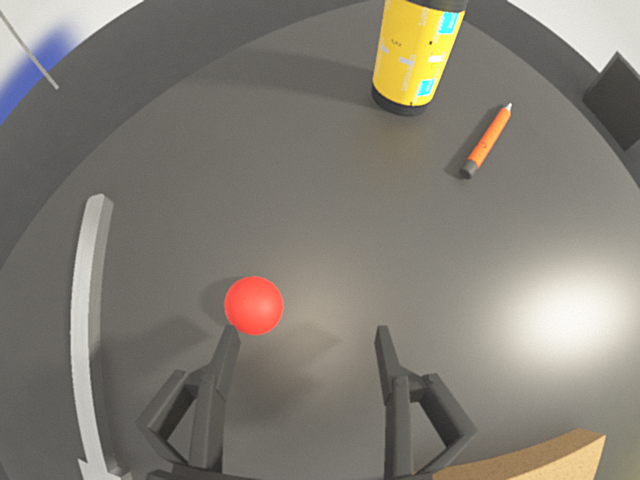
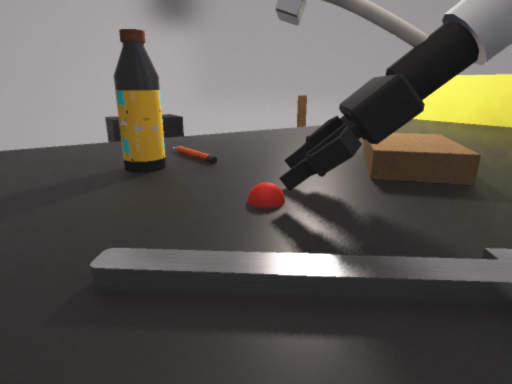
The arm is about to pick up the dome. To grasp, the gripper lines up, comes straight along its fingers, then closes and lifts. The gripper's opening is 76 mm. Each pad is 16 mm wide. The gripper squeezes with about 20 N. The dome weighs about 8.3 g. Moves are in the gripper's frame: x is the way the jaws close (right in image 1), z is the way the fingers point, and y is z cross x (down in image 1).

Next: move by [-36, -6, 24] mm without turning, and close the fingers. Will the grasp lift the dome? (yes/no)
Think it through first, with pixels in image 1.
Open fingertips: [192, 294] and [309, 298]
Their height above the table: 9 mm
Way in: clear.
The fingers overlap it by 16 mm from their tips.
Width at the pads: 36 mm
Once gripped, the pads press on it about 15° from head-on.
Weight: about 8.3 g
Center of mass: [250, 304]
The pads can hold that.
Answer: yes

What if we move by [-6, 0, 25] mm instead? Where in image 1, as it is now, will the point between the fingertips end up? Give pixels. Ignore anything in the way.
[297, 304]

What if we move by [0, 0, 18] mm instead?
[307, 312]
